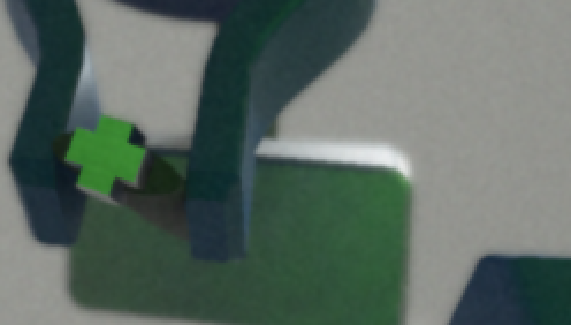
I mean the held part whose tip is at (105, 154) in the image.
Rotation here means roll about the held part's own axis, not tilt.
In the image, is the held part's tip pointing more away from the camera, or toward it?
toward

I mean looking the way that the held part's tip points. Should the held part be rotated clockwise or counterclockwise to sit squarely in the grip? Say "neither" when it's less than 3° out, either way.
clockwise

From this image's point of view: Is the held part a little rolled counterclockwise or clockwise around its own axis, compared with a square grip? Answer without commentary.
clockwise
